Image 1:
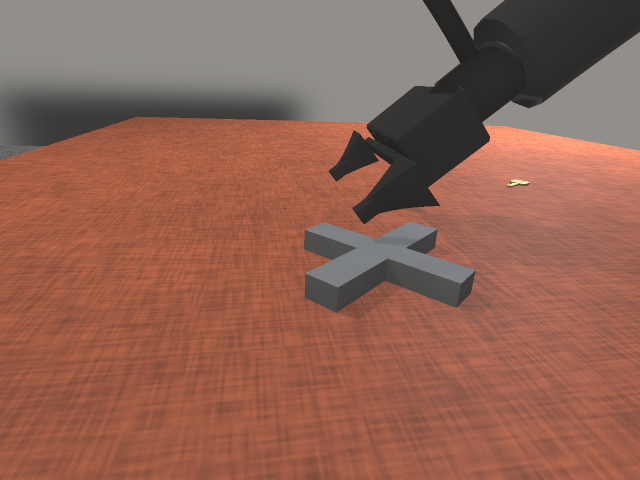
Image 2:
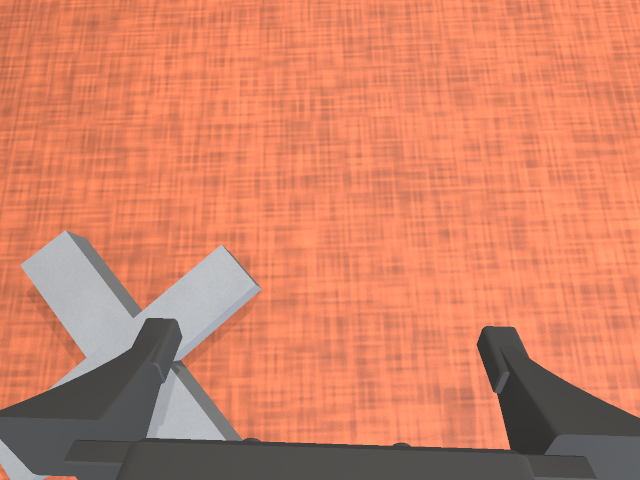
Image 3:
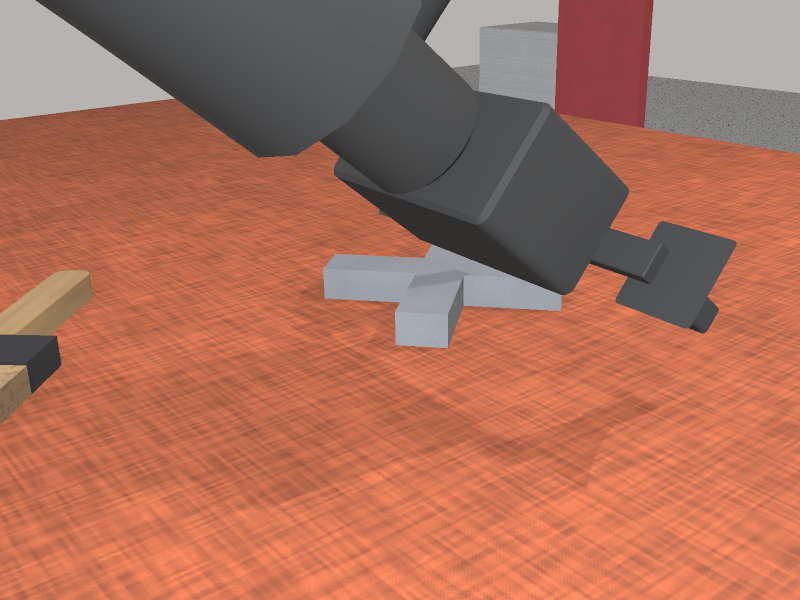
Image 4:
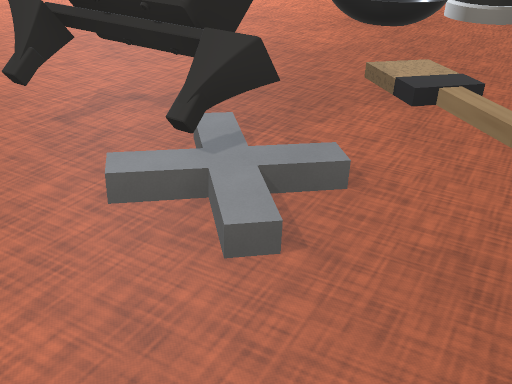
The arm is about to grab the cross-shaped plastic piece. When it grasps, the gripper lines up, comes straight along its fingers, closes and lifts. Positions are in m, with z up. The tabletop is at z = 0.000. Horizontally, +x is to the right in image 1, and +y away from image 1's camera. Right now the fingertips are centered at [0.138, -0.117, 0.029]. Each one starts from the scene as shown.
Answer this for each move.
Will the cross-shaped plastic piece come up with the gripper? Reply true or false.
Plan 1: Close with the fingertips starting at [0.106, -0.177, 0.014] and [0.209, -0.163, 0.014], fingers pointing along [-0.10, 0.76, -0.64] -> false
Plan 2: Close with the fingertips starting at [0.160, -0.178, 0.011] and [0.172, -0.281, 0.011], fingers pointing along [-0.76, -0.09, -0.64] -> false
